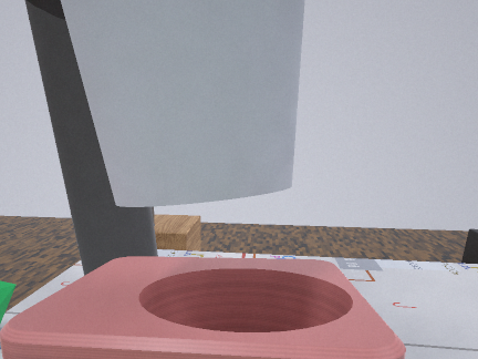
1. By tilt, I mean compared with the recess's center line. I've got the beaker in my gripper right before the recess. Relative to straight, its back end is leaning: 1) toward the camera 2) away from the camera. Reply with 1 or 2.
1
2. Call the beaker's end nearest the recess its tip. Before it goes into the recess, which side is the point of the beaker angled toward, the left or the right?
It's angled toward the right.
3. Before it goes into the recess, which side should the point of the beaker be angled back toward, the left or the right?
It should be angled back toward the left.
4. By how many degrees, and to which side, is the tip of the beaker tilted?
5° to the right
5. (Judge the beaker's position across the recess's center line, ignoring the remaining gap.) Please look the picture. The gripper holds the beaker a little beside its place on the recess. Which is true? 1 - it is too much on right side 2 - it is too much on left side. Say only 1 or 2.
2
